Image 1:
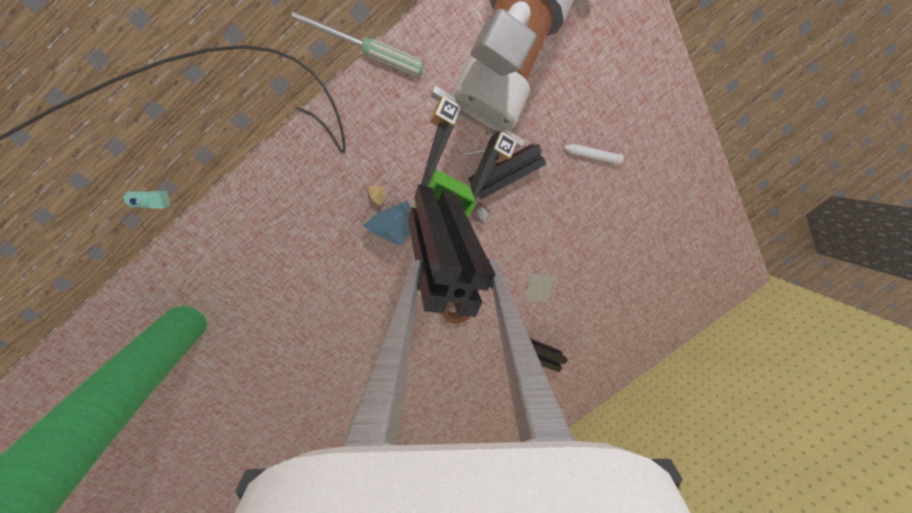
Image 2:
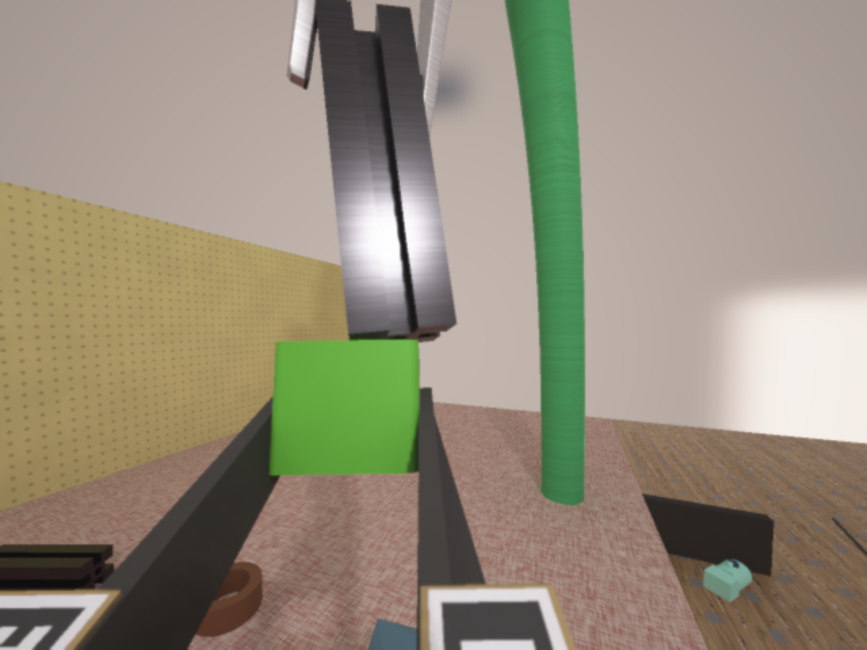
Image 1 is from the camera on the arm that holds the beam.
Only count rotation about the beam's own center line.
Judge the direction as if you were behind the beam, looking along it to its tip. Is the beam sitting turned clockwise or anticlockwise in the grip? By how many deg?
clockwise, 20°

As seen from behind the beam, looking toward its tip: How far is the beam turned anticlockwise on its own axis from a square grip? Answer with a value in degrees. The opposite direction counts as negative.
-20

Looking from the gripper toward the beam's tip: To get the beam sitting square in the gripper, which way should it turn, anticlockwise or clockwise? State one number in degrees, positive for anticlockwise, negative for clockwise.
20

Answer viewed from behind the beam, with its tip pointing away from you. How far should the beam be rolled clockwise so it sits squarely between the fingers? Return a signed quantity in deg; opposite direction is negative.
-20
